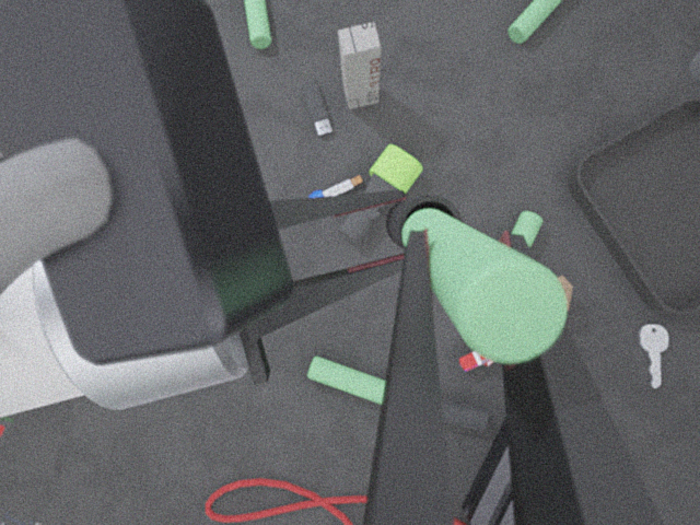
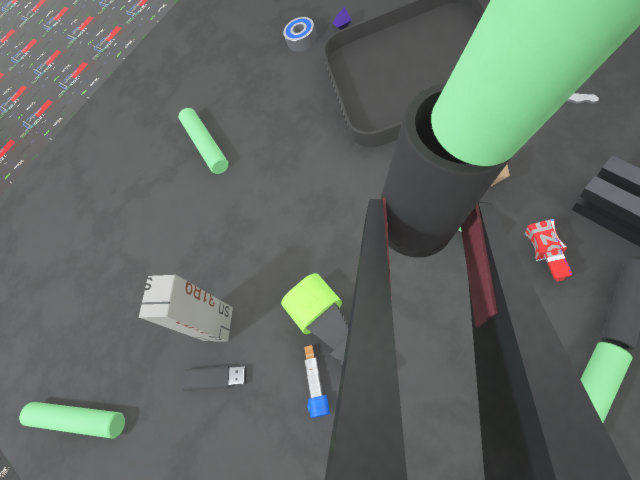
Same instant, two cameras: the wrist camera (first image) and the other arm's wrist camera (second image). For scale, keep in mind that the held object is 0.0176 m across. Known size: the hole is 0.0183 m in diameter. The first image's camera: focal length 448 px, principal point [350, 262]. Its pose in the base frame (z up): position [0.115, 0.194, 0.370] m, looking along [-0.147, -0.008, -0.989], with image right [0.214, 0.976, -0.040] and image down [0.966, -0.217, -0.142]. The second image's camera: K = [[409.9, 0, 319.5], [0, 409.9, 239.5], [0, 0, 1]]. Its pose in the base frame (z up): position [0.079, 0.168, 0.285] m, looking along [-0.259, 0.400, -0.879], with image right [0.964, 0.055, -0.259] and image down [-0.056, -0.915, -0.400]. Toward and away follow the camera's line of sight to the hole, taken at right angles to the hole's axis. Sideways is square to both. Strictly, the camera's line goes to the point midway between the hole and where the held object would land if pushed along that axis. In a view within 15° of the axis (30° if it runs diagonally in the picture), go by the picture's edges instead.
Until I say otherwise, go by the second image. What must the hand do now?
Swing the held object's tail end 6° left, pivoting on its leading end. Move the held object 2.5 mm left. Then slide it straight in.
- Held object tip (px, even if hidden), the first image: [427, 234]
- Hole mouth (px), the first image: [430, 227]
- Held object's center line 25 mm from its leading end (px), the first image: [441, 247]
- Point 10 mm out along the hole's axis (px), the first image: [436, 228]
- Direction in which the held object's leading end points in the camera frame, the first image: [0.01, -0.21, 0.98]
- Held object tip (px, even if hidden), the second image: [474, 128]
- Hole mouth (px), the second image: [461, 124]
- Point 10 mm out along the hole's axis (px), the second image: [480, 87]
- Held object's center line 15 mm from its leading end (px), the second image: [515, 71]
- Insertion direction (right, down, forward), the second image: [0.00, 0.40, 0.92]
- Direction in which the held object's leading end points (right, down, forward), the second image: [-0.09, 0.35, 0.93]
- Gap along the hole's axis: 0.9 mm
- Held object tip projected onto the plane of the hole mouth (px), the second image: [472, 131]
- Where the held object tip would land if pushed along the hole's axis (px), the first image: [427, 234]

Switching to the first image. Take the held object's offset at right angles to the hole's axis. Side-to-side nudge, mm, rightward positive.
1.0 mm

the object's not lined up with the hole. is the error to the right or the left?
to the left
